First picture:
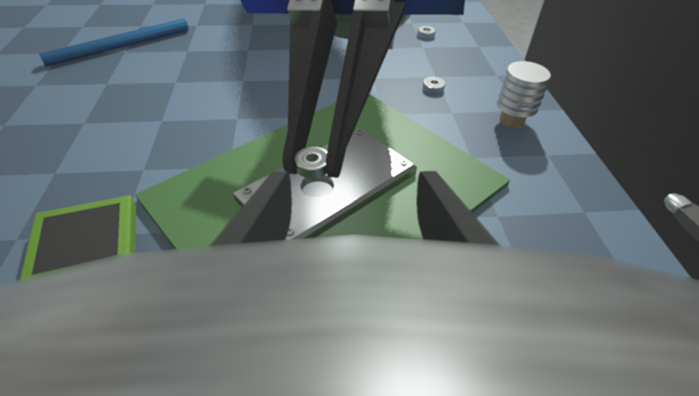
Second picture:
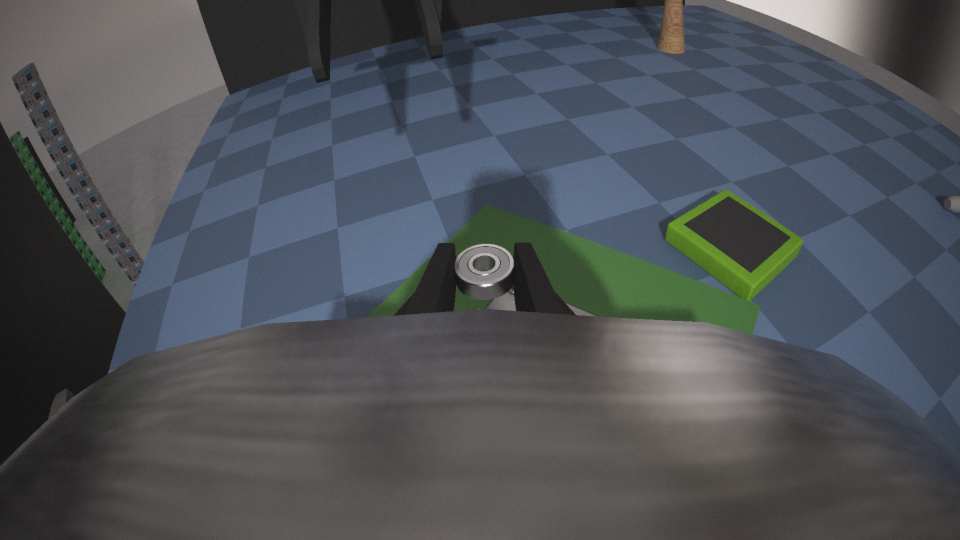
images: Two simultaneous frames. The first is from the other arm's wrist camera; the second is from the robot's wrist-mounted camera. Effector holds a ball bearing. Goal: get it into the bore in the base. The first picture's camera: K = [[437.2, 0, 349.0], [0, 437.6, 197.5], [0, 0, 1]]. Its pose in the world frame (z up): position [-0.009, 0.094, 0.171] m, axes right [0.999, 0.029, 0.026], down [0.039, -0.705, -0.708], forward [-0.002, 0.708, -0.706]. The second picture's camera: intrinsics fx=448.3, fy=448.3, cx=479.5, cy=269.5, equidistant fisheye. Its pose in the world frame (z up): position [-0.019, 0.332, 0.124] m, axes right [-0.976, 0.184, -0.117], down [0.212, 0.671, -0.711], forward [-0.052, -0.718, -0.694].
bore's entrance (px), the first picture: (317, 185)
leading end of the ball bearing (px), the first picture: (313, 166)
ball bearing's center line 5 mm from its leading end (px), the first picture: (312, 158)
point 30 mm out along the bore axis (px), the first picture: (315, 139)
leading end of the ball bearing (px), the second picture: (485, 277)
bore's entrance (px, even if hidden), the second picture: (505, 378)
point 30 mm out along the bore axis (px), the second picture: (496, 313)
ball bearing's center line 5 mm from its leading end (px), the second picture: (484, 264)
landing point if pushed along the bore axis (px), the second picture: (494, 337)
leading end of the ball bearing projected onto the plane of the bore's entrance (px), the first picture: (314, 206)

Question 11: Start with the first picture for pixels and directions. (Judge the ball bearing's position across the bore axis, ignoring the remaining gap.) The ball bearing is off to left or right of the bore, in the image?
Left

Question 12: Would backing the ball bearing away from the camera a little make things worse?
No

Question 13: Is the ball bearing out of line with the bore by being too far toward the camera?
Yes

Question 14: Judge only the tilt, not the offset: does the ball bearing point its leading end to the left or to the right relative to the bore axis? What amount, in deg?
2 degrees right

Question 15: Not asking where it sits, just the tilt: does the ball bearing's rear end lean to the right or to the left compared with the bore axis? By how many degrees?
2 degrees left

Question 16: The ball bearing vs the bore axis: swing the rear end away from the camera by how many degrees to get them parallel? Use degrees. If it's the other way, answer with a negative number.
0

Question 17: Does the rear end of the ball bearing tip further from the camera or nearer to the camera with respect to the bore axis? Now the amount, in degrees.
0 degrees

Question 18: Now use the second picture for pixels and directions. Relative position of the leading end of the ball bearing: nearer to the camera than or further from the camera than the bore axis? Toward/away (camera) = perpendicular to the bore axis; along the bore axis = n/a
further
